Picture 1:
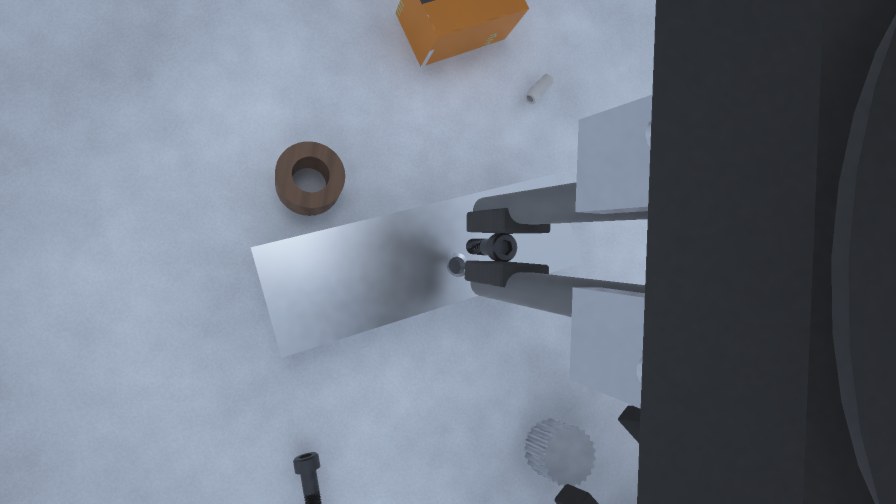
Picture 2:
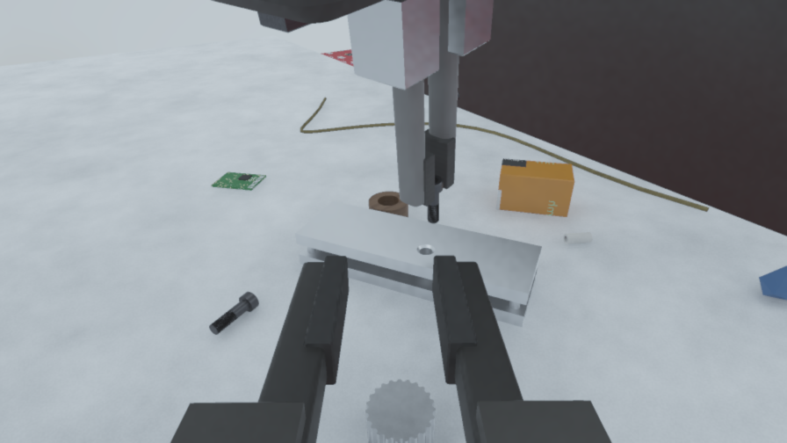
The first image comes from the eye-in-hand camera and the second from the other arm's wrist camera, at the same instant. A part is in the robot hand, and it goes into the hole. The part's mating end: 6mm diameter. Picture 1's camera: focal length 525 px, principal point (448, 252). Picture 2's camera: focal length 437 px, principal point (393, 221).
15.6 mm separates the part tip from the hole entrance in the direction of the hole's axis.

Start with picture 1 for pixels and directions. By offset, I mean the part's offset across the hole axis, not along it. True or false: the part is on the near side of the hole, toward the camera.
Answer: False
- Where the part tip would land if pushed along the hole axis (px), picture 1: (458, 252)
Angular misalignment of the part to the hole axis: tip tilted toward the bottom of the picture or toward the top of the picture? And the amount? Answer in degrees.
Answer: Up, 10°
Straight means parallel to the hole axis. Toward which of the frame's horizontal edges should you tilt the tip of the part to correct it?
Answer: Toward the bottom edge
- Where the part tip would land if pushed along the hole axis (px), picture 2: (432, 245)
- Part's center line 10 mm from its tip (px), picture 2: (433, 204)
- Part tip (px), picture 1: (472, 246)
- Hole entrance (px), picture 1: (457, 265)
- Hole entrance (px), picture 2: (425, 249)
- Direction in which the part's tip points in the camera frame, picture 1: [-0.38, -0.02, 0.92]
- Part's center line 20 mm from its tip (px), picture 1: (498, 247)
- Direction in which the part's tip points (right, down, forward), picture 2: [0.06, 0.75, 0.66]
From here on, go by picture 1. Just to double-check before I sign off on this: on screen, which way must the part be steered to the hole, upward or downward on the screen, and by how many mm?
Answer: Downward, 5 mm
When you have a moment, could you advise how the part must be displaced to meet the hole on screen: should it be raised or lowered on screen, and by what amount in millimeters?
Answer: Lowered, 5 mm
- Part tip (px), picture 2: (433, 220)
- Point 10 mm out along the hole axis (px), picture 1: (466, 262)
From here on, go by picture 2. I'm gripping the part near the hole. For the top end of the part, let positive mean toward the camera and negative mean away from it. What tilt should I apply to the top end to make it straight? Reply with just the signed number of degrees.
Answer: -10
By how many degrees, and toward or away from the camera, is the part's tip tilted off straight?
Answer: 10 degrees, away from the camera.
